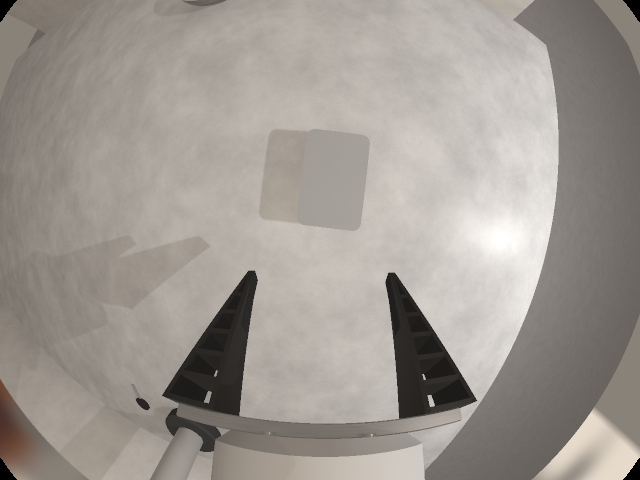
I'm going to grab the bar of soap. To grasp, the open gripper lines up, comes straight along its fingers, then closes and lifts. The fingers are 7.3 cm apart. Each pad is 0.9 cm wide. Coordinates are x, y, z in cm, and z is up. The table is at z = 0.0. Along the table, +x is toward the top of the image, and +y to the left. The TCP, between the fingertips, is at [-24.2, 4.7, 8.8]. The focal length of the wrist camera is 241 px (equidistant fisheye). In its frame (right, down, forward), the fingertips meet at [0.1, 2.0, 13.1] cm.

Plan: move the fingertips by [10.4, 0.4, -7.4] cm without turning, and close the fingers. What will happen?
A finger hits the bar of soap on the way in.

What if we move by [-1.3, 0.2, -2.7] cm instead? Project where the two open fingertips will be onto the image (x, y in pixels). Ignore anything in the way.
[264, 283] and [372, 284]

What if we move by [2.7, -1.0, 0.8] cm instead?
[268, 228] and [410, 230]
